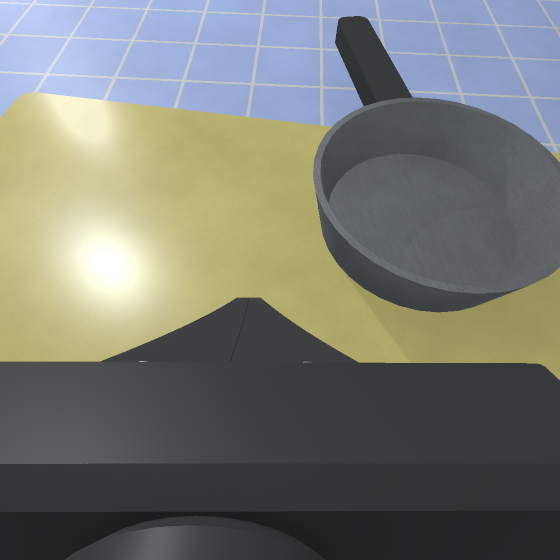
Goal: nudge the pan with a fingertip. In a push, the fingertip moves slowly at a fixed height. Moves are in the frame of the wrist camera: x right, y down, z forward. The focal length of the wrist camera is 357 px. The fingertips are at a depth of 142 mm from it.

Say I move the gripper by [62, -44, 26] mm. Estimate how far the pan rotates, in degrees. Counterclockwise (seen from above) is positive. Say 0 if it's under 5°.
0
